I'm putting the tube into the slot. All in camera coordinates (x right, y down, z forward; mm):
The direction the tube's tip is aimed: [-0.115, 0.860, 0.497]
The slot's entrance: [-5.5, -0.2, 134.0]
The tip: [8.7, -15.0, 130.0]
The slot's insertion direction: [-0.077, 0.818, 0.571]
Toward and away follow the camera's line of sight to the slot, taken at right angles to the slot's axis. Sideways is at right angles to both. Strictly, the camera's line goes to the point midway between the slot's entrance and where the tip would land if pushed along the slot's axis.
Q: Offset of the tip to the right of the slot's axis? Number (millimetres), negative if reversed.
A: 12.6
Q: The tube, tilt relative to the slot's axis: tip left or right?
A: Left
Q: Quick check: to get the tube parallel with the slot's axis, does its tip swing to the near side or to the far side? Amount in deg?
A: Far side, 5°
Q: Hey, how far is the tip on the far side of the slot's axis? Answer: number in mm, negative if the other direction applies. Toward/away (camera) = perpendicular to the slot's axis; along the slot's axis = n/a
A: 6.0
